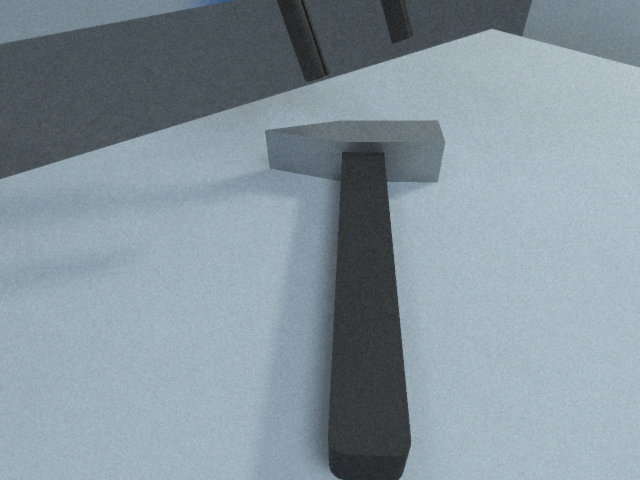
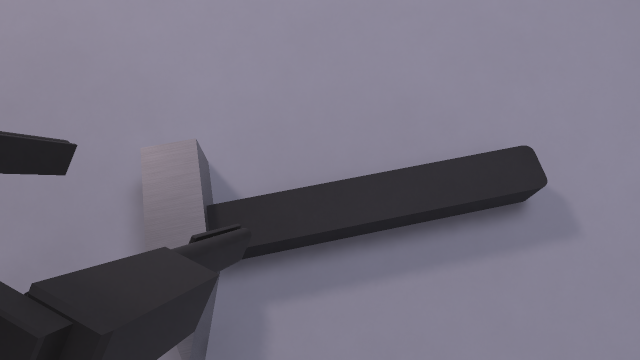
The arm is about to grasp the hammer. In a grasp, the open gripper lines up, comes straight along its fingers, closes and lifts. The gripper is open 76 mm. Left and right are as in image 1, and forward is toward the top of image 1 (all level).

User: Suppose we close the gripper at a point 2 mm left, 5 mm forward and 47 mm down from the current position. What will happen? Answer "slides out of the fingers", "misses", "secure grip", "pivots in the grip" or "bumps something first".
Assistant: slides out of the fingers
